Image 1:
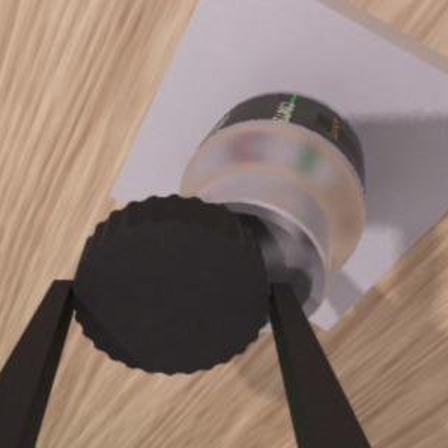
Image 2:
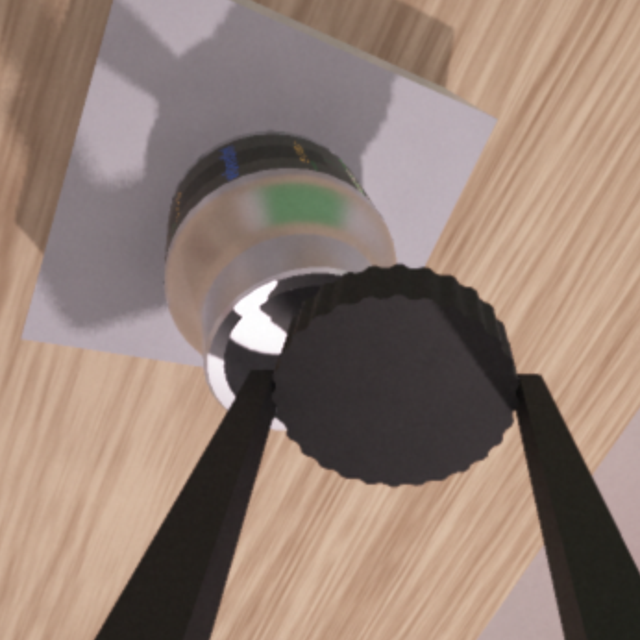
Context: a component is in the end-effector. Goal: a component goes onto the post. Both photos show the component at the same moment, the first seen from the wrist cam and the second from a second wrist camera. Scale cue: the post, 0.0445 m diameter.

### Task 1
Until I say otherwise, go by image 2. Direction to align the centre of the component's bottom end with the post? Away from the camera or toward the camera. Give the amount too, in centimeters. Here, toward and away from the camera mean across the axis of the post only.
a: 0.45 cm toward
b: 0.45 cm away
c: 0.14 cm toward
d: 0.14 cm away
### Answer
a
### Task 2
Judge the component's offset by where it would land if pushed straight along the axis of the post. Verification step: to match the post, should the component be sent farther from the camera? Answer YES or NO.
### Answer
NO
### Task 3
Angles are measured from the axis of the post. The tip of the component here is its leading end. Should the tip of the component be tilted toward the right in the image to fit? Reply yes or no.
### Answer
no
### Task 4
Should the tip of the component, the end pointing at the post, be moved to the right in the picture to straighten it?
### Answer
No
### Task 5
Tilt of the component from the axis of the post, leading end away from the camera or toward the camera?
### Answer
Away
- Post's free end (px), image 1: [244, 270]
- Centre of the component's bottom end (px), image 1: [172, 274]
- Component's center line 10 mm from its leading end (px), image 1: [171, 300]
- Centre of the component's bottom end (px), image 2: [397, 362]
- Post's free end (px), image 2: [308, 356]
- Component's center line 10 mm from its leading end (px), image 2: [395, 394]
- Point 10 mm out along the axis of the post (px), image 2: [316, 385]
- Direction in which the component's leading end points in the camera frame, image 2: [0.01, -0.45, 0.90]
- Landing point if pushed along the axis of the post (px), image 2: [386, 341]
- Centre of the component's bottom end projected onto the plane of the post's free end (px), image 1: [182, 257]
